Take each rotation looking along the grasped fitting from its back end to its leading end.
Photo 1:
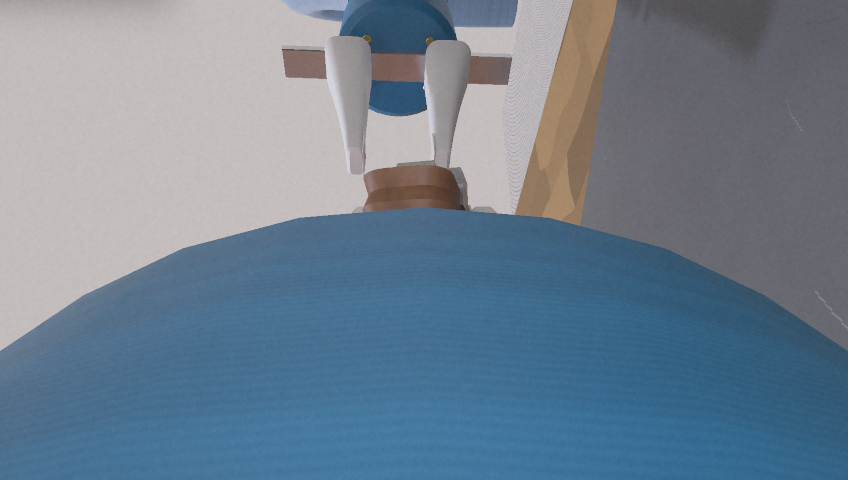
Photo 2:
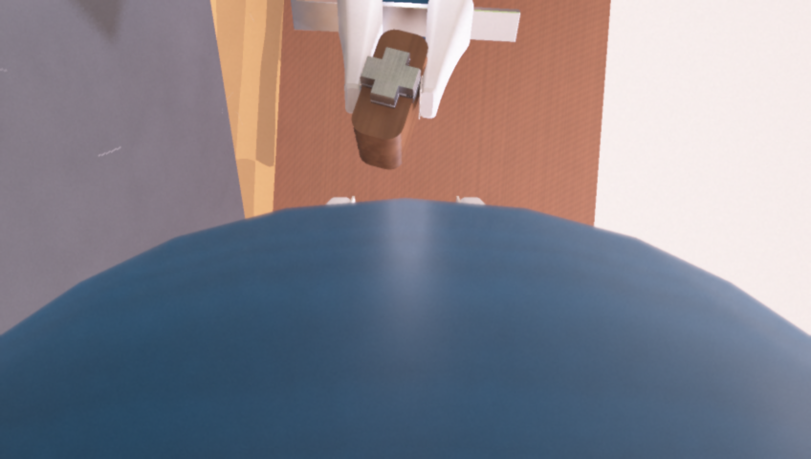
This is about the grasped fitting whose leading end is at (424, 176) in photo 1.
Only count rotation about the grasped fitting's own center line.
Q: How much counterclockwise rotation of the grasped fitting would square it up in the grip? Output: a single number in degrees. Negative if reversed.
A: -12
